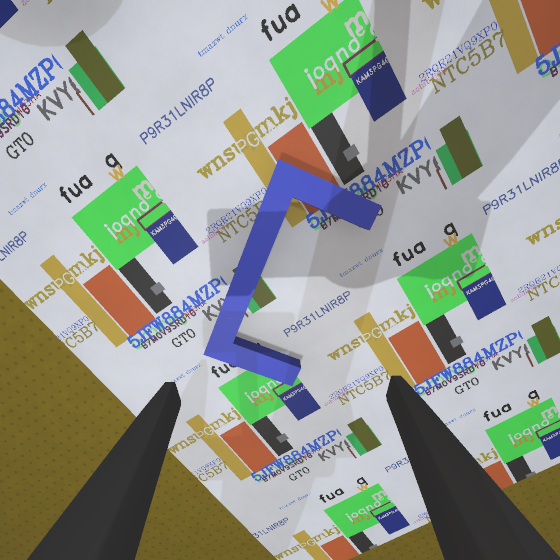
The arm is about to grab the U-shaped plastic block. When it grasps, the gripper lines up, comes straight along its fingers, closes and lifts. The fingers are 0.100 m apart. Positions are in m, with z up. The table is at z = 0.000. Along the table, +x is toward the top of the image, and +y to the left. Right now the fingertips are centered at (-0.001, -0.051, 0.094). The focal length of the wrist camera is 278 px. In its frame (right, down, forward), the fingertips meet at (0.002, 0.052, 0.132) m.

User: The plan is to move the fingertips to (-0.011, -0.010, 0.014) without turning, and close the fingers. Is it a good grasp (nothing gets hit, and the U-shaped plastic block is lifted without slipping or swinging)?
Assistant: No
